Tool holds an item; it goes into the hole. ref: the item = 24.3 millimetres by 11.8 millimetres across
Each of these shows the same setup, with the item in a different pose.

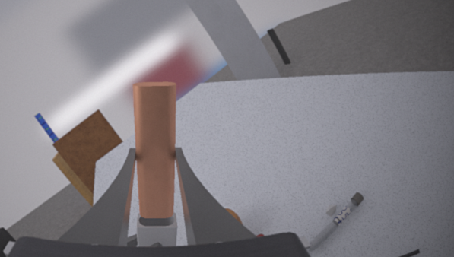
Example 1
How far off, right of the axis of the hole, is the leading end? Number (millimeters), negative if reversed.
0.0
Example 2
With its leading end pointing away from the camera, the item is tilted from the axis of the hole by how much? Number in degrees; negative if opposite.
0
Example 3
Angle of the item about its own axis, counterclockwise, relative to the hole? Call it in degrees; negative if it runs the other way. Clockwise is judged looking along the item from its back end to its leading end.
0
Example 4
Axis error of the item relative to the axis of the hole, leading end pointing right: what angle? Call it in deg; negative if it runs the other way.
0

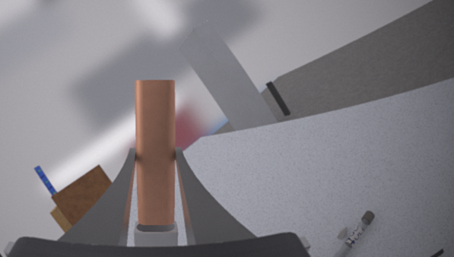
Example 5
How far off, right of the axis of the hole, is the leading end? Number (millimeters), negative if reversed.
0.4
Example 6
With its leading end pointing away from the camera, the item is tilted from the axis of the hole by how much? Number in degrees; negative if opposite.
0
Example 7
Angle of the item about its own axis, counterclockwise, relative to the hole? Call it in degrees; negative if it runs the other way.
0
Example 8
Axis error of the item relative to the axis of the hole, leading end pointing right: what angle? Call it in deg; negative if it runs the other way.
0

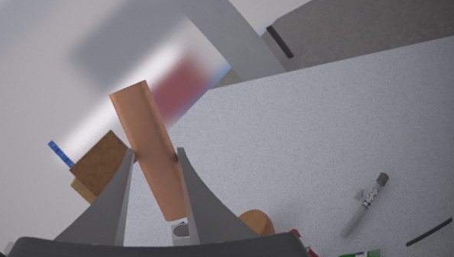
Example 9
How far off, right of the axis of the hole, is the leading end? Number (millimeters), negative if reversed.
-5.2
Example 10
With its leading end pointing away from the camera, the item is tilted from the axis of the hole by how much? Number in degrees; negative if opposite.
-5
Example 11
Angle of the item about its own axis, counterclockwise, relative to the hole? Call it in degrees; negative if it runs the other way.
-5
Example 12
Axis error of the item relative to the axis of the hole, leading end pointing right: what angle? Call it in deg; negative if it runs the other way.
14

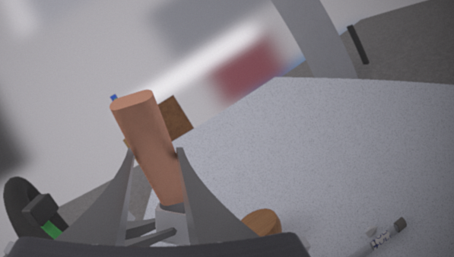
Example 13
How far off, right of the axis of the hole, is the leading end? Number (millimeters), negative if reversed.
-0.3
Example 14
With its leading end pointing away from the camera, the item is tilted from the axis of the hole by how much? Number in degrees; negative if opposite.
16
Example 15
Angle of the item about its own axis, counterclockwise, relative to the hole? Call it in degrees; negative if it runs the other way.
19
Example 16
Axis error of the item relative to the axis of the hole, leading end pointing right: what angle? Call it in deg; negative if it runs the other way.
15

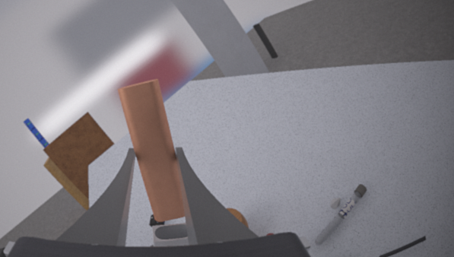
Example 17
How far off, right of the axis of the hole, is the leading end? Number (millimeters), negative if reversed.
-1.2
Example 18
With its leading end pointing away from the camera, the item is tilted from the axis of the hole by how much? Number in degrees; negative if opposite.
-5
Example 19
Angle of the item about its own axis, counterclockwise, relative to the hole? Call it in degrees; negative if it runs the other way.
-4
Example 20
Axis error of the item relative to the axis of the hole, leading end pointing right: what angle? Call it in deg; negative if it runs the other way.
11

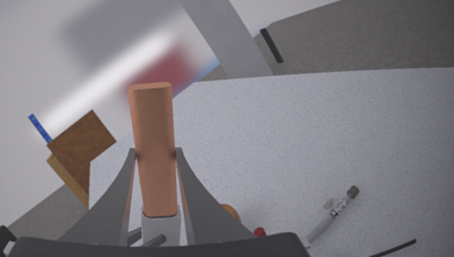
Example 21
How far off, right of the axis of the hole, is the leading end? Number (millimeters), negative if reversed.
0.1
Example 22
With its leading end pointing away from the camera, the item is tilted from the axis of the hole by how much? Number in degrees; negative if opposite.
3
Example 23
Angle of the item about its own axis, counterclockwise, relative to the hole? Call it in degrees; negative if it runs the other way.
-2
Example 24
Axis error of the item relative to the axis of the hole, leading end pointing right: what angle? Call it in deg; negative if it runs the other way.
4

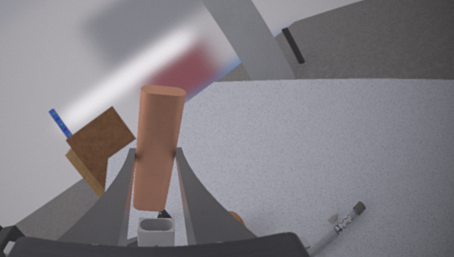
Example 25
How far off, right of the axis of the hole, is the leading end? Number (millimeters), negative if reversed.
-5.1
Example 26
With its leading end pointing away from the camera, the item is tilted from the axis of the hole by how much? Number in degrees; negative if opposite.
10
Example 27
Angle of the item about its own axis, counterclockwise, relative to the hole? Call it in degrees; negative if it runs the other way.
4
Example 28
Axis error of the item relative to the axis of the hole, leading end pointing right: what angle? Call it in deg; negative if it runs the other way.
-6

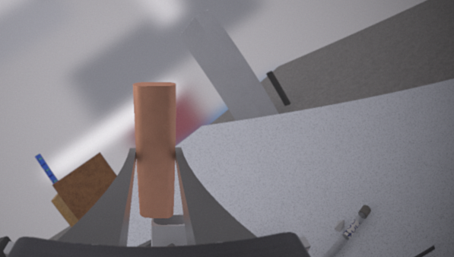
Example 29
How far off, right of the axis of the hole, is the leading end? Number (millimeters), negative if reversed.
-10.4
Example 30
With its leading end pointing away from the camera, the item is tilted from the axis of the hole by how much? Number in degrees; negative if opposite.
11
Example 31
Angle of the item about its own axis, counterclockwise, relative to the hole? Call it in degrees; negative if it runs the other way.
-4
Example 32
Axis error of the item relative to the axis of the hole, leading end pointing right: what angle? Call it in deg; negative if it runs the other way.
0
